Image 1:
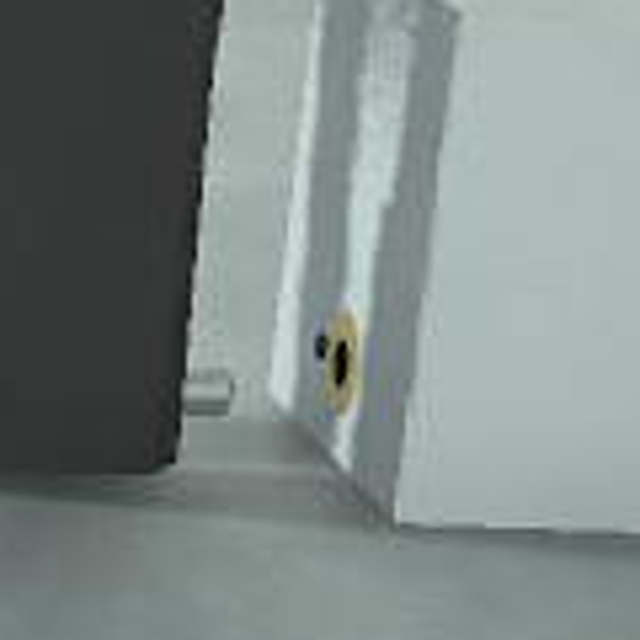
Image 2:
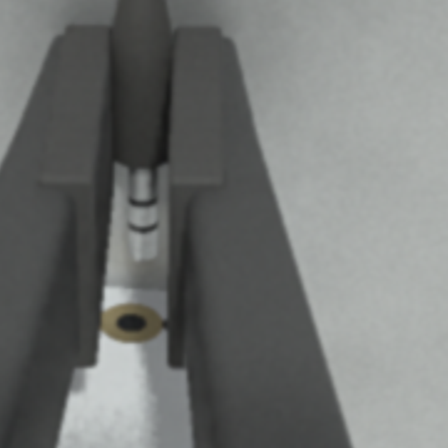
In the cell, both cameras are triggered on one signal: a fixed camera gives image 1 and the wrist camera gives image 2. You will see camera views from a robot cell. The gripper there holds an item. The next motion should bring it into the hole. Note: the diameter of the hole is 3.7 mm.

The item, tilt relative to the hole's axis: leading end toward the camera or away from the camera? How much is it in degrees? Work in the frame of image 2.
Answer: 1° toward
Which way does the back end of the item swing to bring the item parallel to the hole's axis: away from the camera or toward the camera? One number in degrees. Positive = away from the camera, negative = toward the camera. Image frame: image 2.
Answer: -1
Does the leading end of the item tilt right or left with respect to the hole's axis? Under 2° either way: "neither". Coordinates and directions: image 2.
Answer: Right
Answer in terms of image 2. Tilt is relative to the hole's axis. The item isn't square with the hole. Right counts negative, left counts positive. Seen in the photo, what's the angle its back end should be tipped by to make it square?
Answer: -3°
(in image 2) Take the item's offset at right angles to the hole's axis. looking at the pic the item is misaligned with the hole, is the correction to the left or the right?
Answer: to the left
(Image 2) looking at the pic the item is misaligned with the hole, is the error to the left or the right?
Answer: to the right
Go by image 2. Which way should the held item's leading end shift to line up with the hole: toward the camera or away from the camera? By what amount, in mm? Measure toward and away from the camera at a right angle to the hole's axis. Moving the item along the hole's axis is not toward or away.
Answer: 2.7 mm toward
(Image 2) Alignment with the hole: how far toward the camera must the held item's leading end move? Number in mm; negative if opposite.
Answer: 2.7
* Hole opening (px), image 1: [341, 363]
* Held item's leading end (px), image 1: [228, 392]
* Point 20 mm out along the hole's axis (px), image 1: [75, 351]
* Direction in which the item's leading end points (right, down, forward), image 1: [0.95, 0.00, 0.31]
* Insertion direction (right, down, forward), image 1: [0.96, 0.03, 0.27]
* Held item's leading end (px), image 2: [143, 255]
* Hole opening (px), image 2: [131, 323]
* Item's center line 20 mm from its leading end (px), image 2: [142, 107]
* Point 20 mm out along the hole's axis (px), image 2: [139, 181]
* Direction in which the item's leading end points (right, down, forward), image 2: [-0.01, 0.89, 0.45]
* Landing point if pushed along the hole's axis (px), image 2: [139, 309]
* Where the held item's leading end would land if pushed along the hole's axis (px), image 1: [333, 397]
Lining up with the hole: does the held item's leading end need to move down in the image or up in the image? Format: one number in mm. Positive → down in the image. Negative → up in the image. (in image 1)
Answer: -2.5
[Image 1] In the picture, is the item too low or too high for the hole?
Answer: It's too low in the picture.
